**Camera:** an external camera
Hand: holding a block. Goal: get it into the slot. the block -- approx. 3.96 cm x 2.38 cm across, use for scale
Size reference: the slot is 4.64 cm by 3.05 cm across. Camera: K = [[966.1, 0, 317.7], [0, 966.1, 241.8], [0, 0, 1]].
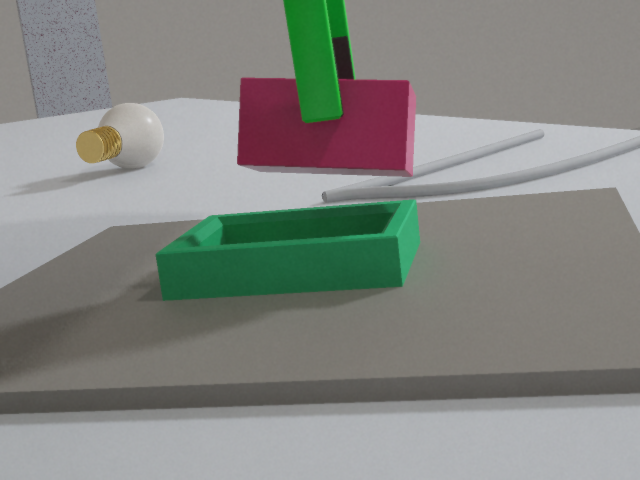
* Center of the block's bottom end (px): [327, 171]
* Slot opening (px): [292, 224]
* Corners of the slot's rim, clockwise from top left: [185, 245], [222, 218], [392, 204], [376, 231]
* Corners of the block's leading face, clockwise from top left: [236, 165], [405, 170], [412, 177], [259, 172]
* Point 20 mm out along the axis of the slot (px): [282, 144]
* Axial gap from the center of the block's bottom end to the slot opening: 12.5 mm
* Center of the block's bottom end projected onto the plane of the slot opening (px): [333, 221]
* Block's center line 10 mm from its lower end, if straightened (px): [323, 130]
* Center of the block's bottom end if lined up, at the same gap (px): [286, 174]
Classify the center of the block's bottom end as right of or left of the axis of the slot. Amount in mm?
10.1 mm right
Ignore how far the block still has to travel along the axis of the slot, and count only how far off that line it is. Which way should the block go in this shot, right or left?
It should go left.
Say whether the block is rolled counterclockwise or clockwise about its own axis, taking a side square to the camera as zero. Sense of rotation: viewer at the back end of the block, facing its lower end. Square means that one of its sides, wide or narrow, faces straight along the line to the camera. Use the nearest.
Clockwise
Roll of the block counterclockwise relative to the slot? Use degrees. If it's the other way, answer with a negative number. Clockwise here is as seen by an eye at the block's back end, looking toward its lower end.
2.3
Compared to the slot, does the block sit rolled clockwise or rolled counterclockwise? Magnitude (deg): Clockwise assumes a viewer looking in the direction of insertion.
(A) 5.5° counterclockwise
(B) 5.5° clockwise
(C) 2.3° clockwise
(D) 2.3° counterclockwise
D
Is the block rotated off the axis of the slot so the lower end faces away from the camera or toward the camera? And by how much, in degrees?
12.1° toward
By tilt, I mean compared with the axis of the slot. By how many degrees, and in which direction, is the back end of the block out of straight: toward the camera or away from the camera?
12.1°, away from the camera
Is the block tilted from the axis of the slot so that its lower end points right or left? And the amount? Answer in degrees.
9.4° left
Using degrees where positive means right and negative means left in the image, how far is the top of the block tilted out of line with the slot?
9.4°
